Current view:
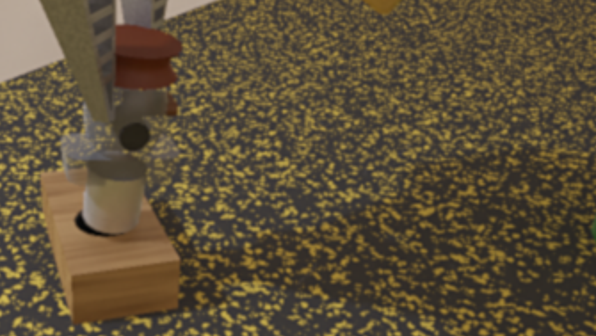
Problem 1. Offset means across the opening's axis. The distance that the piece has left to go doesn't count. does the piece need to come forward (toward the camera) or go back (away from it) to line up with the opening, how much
back, 6.5 mm
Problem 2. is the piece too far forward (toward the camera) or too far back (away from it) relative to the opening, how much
too far forward, 6.5 mm
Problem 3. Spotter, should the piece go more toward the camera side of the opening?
No
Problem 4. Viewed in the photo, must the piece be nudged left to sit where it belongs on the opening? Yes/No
Yes
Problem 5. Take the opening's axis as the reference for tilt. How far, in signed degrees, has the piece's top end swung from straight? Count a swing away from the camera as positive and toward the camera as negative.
-3°
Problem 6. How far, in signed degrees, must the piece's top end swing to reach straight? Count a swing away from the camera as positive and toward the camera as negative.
+3°
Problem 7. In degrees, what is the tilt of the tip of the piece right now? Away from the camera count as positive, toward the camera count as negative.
+3°
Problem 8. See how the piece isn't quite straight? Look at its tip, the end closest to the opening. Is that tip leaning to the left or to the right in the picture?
Left
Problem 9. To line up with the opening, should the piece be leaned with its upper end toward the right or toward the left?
Its upper end should be leaned toward the left.
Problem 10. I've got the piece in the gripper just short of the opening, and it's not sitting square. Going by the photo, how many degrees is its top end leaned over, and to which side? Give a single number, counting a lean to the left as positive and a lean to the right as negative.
-7°
